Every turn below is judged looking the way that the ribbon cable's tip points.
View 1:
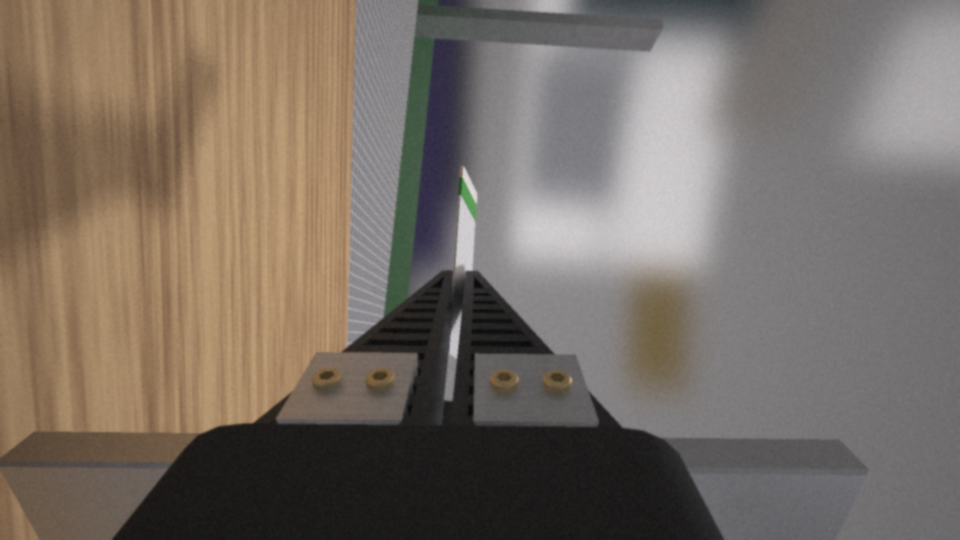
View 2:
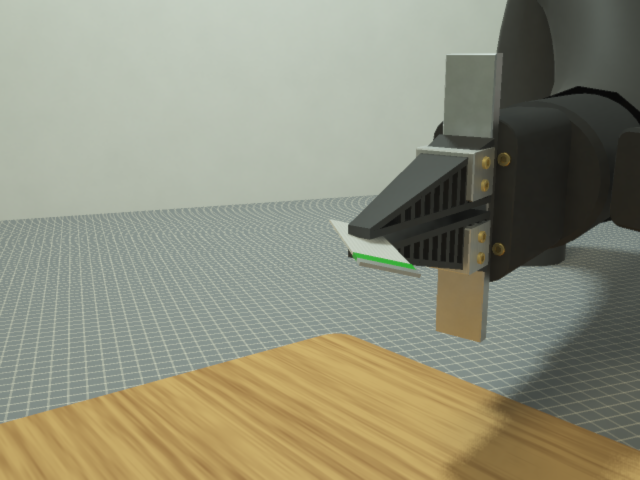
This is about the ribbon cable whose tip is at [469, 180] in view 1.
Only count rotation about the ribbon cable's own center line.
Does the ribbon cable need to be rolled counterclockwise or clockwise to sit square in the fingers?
clockwise

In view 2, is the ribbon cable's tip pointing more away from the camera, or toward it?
toward

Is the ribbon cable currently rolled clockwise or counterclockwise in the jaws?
counterclockwise
